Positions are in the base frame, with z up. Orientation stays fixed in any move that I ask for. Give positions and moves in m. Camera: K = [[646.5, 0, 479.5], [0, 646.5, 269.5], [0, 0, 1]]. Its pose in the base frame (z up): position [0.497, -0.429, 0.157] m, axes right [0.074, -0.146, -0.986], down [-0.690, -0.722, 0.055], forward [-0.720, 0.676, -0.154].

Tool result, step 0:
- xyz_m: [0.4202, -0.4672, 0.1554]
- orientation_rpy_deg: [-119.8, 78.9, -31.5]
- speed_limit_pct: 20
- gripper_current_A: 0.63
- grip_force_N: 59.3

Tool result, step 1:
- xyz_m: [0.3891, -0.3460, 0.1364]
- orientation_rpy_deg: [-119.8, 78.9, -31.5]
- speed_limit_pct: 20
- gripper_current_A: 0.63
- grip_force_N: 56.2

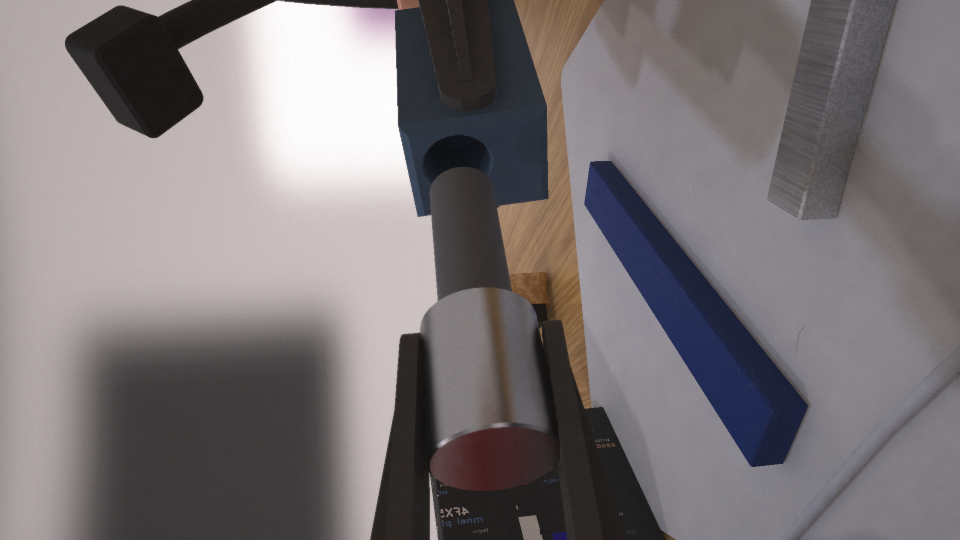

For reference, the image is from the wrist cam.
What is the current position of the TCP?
[0.3891, -0.3460, 0.1364]
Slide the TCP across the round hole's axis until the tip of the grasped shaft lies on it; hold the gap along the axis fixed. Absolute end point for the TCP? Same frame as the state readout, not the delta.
[0.3873, -0.3460, 0.1362]
